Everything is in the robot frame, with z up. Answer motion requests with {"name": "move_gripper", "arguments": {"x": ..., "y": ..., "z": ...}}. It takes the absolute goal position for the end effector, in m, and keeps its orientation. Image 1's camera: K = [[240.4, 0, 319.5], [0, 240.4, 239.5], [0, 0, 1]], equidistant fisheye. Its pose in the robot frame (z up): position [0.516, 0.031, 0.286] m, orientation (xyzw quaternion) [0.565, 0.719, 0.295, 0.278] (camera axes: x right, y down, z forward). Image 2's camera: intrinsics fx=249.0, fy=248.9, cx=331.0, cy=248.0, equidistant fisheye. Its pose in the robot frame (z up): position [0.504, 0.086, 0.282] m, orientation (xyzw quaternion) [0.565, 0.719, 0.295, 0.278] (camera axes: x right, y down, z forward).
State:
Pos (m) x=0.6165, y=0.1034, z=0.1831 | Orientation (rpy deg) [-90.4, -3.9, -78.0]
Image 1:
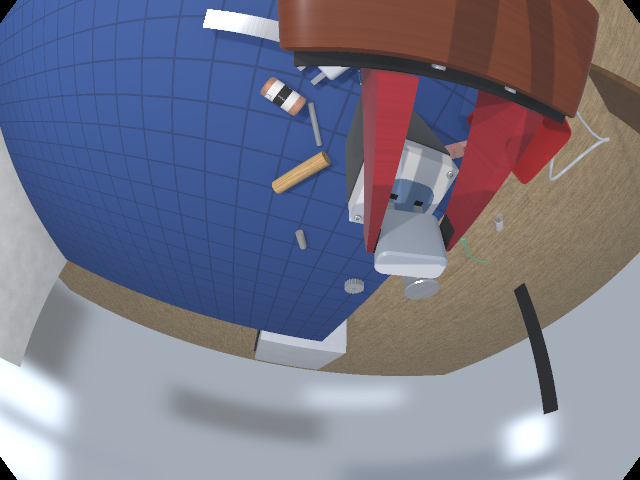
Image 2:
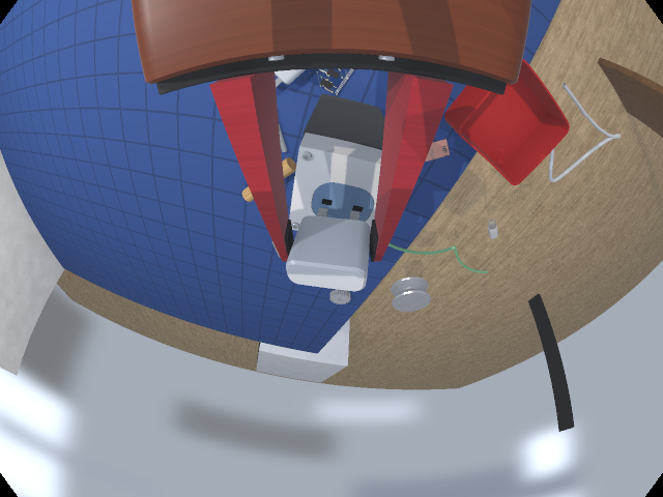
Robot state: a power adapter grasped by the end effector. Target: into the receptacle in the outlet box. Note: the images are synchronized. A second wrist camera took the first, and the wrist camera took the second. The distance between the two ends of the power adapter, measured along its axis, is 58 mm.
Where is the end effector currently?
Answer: x=0.6165, y=0.1034, z=0.1831
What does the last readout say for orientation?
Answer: [-90.4, -3.9, -78.0]
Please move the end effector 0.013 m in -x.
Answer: {"name": "move_gripper", "arguments": {"x": 0.6035, "y": 0.1034, "z": 0.1831}}
